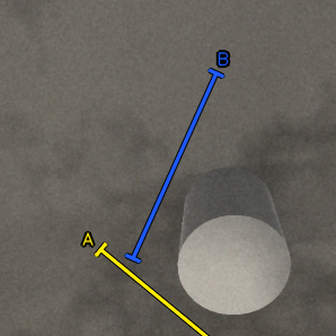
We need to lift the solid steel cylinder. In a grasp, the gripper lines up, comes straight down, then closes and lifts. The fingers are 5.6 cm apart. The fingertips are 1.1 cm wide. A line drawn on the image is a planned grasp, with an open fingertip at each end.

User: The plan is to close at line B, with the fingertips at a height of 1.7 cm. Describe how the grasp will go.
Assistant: The fingers miss it, and close on air.
